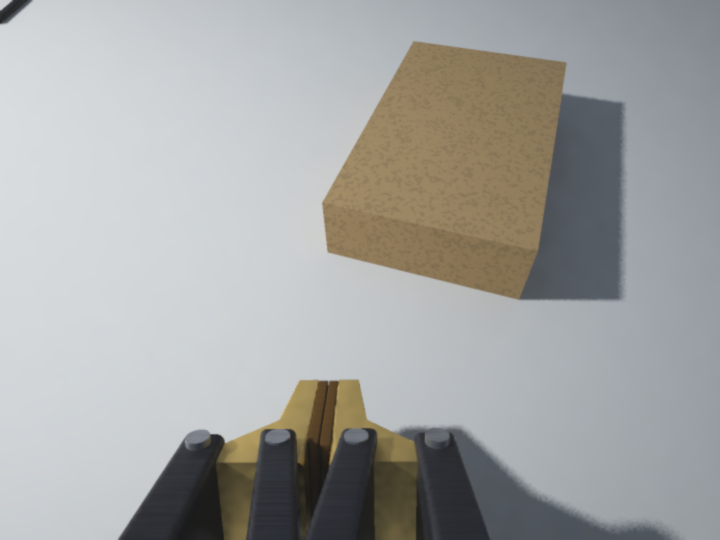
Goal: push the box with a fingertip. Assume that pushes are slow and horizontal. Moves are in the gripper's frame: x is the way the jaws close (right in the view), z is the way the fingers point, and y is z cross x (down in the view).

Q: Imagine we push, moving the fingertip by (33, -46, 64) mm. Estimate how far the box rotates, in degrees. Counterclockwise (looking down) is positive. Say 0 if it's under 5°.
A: 0

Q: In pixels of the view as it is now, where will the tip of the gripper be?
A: (433, 197)

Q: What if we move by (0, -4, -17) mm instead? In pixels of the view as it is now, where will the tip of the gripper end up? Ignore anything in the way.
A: (323, 441)

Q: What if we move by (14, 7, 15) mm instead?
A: (383, 409)
